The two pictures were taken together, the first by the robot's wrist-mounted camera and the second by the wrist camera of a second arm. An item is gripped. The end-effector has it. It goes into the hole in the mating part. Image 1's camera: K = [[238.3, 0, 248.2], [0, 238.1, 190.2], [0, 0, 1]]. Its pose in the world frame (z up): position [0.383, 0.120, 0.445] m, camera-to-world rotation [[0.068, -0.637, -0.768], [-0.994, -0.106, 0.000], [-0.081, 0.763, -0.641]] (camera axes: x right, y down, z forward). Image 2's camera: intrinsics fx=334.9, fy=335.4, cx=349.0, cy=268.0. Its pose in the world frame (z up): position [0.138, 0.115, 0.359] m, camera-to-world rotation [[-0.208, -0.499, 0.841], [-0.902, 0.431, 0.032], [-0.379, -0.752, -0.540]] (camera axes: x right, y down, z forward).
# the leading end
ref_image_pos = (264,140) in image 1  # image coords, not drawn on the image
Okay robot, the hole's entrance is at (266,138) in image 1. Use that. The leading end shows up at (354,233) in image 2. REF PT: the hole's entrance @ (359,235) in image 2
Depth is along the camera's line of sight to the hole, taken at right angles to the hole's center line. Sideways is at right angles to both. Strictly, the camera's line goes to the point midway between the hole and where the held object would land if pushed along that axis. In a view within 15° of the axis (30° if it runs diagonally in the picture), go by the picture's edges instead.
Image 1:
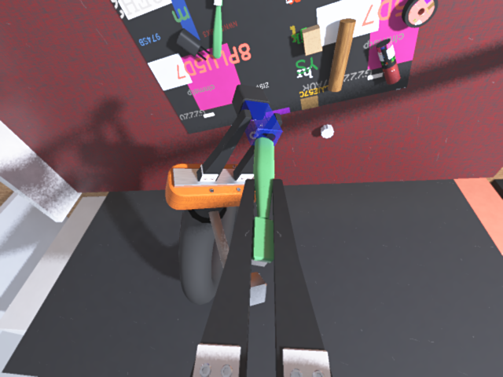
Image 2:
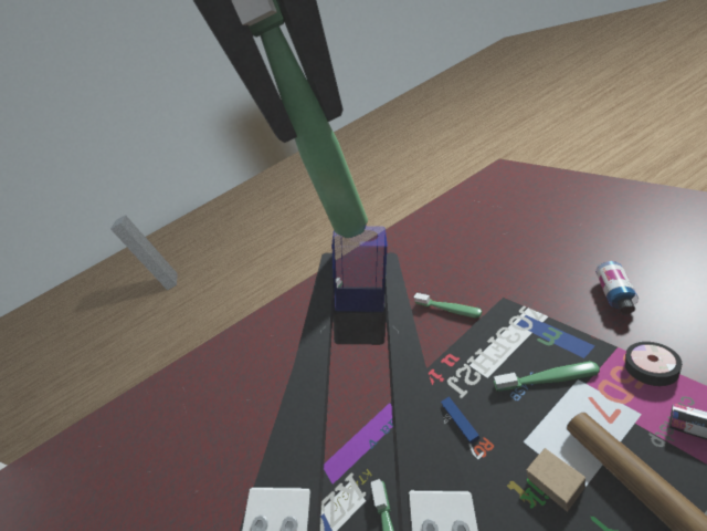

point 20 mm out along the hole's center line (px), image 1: (274,156)
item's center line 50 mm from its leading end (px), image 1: (263,187)
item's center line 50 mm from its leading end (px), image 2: (304,113)
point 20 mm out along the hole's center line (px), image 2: (359,191)
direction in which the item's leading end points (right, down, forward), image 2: [0.35, 0.77, 0.53]
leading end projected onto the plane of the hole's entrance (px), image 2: (354,236)
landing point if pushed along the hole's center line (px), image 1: (263,139)
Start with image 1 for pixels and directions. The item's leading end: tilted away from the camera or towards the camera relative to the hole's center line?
away
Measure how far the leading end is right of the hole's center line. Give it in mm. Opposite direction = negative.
-2.2
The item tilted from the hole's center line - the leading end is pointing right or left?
right
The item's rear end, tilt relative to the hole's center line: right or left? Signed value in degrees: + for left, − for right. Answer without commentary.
15
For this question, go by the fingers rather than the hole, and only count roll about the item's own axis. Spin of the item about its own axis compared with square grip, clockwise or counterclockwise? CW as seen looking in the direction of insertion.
clockwise
